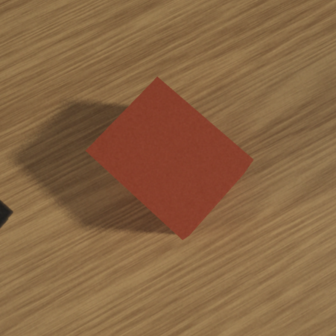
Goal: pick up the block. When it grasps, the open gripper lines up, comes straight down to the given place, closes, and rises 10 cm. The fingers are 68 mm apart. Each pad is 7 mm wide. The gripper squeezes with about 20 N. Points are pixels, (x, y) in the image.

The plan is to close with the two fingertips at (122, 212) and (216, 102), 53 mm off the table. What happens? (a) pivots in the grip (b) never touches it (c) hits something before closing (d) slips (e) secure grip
b
